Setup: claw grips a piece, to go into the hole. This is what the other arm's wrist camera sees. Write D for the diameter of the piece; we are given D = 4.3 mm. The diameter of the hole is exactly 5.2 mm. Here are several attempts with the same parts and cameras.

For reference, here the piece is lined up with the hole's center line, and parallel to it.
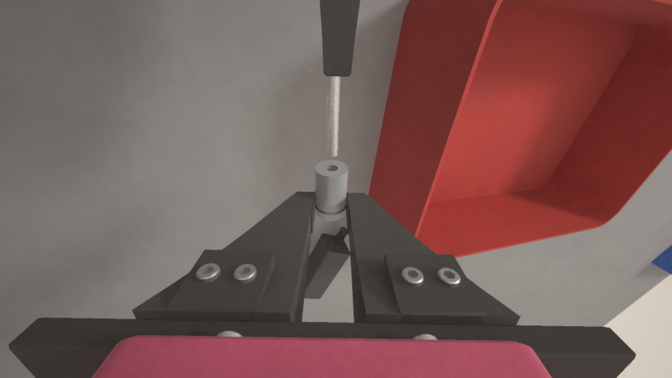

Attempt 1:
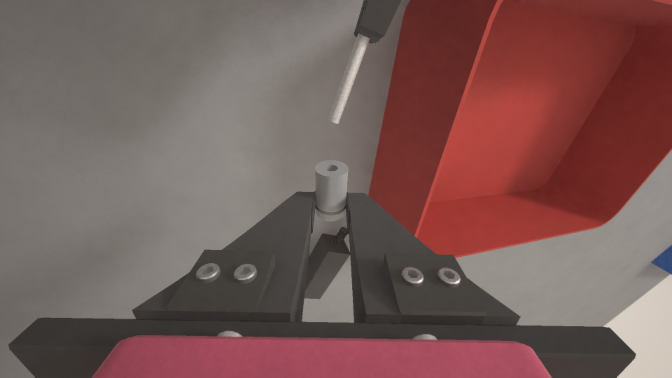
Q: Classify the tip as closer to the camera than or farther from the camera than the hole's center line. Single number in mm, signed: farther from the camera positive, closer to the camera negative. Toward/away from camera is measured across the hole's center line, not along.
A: 5.0

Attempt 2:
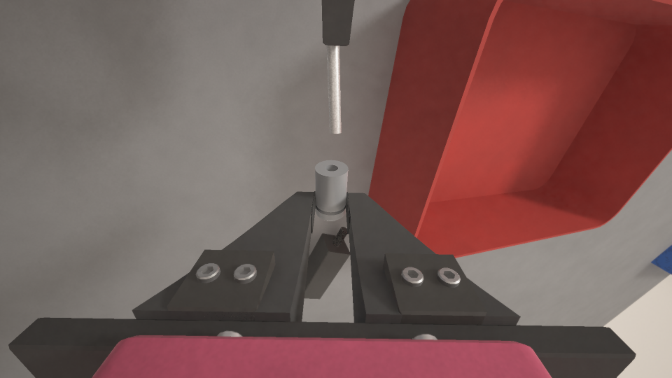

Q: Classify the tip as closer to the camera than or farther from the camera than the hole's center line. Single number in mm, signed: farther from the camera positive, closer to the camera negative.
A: -0.5

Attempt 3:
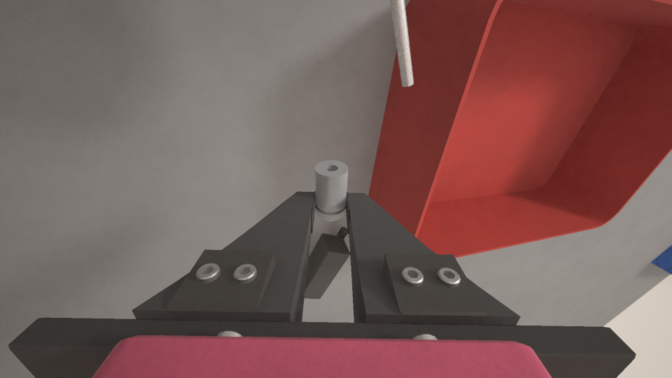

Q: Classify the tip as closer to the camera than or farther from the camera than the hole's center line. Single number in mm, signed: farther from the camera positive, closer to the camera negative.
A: 14.9

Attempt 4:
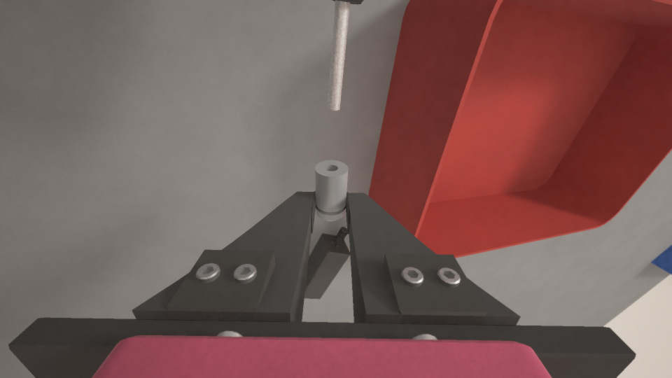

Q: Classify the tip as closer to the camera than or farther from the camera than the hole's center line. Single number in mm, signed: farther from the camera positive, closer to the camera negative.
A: -2.1

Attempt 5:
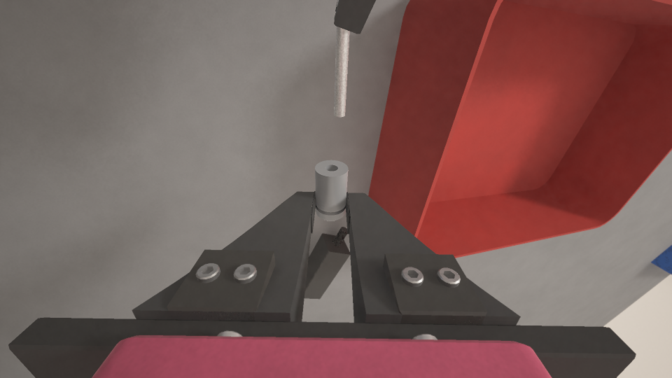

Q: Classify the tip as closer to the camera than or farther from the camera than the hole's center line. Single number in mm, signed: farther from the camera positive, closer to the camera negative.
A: 5.7

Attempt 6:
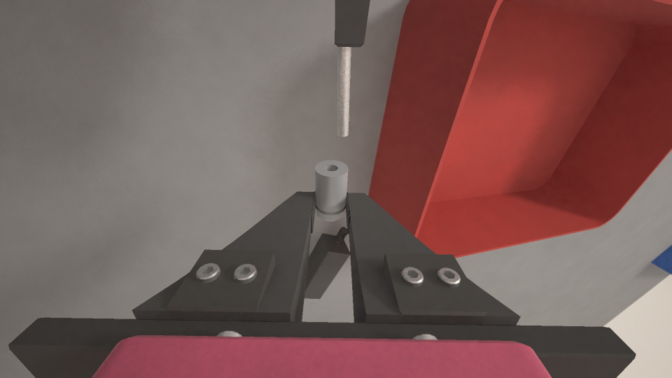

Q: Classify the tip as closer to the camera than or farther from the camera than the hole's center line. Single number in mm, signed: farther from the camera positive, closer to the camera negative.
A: 1.3
